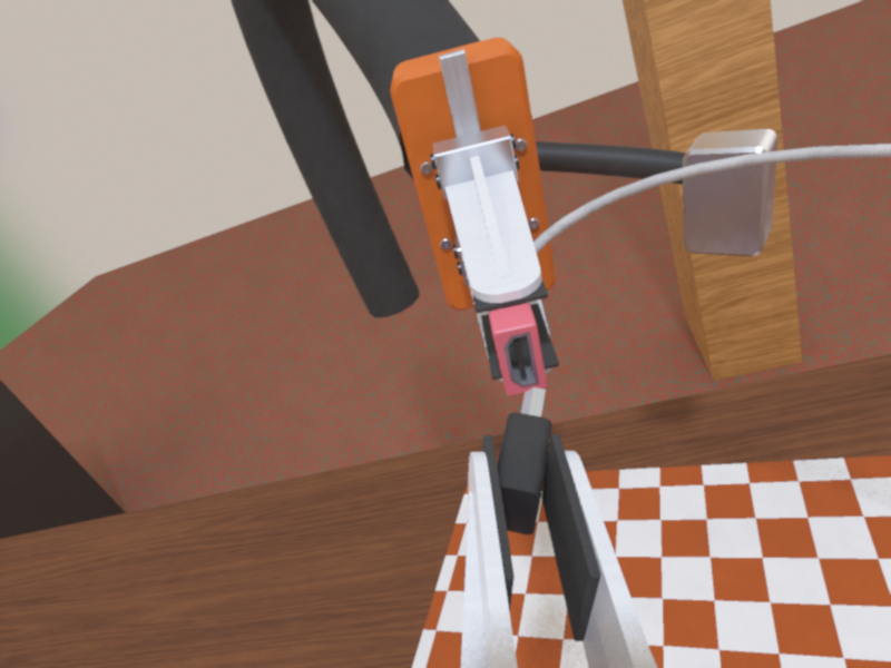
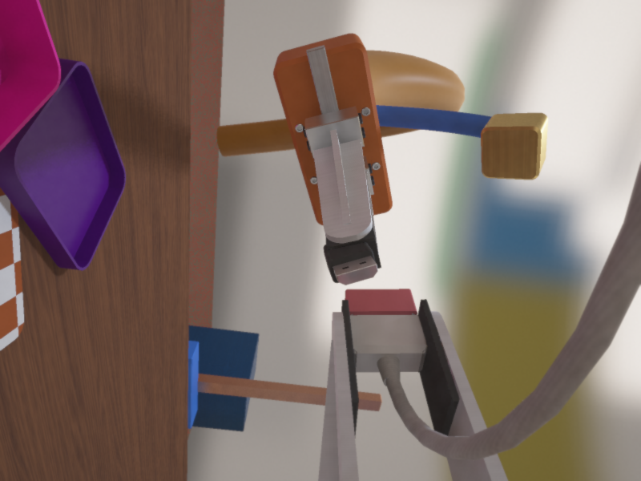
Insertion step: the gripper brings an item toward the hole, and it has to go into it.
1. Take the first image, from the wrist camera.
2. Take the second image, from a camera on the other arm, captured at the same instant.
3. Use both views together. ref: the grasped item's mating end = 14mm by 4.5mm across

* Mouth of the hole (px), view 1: x=521, y=361
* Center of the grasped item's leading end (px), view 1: x=532, y=407
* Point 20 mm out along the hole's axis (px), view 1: x=534, y=414
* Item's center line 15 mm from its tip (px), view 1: x=523, y=458
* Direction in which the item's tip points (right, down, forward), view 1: [0.24, -0.65, 0.72]
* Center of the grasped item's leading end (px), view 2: x=358, y=275
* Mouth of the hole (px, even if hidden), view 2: x=376, y=301
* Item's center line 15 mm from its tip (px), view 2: x=350, y=261
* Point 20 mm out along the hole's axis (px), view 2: x=369, y=262
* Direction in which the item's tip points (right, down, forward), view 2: [0.12, 0.28, -0.95]
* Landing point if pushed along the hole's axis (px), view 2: x=361, y=300
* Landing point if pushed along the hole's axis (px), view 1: x=525, y=376
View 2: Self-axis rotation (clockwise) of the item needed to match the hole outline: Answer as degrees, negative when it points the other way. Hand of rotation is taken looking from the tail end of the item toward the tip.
-13.8
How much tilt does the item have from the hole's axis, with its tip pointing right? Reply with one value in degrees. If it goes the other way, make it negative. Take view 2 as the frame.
+8.8
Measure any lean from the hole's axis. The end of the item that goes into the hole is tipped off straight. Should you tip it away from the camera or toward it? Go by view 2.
away
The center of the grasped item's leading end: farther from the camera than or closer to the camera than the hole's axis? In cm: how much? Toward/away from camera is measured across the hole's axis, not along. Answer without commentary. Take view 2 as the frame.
0.11 cm closer
